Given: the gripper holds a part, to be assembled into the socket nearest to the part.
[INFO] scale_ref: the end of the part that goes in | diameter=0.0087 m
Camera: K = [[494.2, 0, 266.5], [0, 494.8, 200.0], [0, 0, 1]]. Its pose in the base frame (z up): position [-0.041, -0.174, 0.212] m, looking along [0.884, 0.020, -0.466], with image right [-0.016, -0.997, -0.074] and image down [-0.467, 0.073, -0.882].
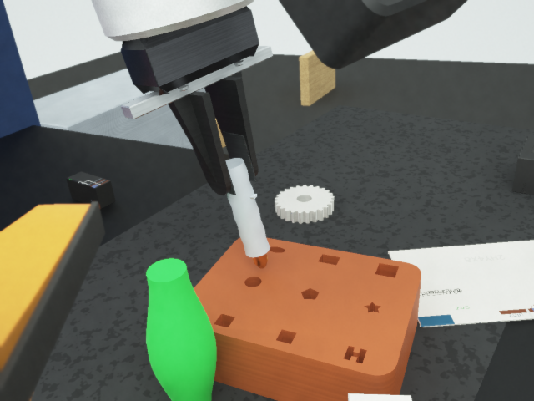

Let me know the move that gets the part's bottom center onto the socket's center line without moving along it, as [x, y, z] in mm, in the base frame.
[-9.9, 5.9, 0.0]

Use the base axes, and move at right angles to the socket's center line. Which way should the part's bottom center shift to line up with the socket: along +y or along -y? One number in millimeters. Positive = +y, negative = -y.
6

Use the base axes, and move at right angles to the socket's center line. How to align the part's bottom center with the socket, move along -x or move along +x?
-x

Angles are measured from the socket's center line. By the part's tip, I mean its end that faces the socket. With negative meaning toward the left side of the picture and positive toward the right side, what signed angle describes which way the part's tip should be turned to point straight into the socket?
-10°

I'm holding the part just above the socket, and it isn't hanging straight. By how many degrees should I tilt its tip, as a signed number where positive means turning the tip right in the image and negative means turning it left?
-10°

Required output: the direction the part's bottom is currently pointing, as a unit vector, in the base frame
[0.00, -0.17, -0.99]

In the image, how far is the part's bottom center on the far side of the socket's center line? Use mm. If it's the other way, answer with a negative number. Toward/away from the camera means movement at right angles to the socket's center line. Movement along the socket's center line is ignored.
10
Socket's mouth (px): (253, 281)
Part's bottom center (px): (262, 266)
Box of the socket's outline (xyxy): [244, 276, 261, 287]
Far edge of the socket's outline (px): (252, 276)
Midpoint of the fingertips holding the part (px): (235, 185)
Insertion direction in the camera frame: [0.07, 0.88, 0.47]
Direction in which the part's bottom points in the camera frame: [0.24, 0.86, 0.46]
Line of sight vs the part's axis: 56°
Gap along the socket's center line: 3 mm
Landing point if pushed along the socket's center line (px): (263, 270)
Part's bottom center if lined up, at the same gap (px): (252, 277)
